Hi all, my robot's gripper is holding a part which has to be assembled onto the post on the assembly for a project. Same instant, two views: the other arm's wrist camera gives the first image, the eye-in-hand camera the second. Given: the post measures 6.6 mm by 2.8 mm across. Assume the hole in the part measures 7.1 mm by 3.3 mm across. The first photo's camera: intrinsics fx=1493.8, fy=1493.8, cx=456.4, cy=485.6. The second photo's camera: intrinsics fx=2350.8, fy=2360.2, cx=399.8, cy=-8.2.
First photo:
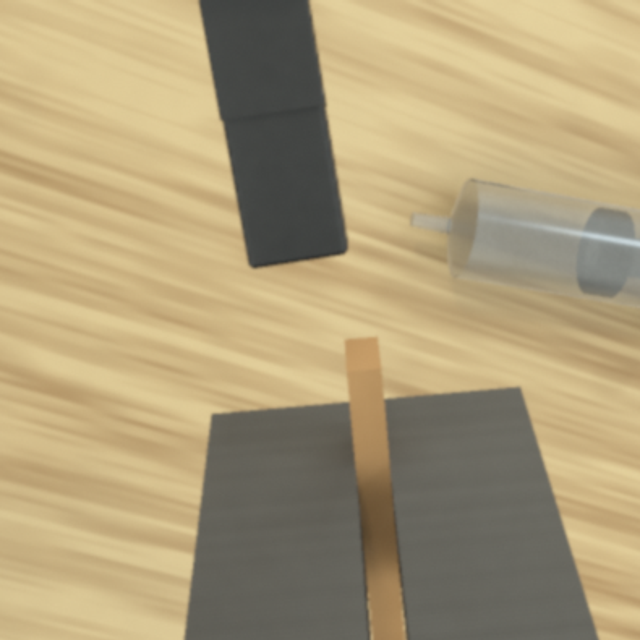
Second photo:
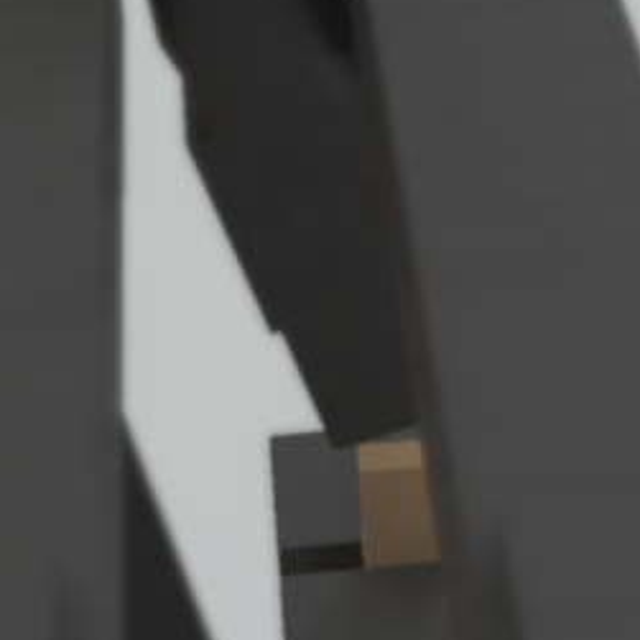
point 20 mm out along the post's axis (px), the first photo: (340, 111)
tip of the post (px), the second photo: (406, 454)
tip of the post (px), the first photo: (362, 353)

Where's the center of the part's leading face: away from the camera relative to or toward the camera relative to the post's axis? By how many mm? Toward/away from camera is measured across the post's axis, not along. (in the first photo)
toward, 0.1 mm

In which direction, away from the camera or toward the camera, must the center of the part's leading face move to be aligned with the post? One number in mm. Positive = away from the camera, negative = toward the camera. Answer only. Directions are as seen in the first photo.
0.1

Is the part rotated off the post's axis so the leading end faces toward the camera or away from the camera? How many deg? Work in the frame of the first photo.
toward, 15°
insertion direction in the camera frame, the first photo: [0.05, 0.87, 0.49]
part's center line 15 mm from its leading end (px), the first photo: (267, 60)
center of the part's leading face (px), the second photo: (410, 389)
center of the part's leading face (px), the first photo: (301, 256)
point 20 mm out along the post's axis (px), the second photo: (395, 212)

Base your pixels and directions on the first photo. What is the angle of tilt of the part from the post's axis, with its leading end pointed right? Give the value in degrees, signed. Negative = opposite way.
4

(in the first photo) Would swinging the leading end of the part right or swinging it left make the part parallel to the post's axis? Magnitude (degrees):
left, 4°
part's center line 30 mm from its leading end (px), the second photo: (262, 31)
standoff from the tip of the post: 8.9 mm
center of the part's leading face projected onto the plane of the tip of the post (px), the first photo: (312, 358)
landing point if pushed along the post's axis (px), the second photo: (414, 494)
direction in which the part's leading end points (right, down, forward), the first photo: [0.15, 0.96, 0.24]
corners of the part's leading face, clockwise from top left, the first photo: (257, 257), (348, 243), (348, 254), (248, 270)
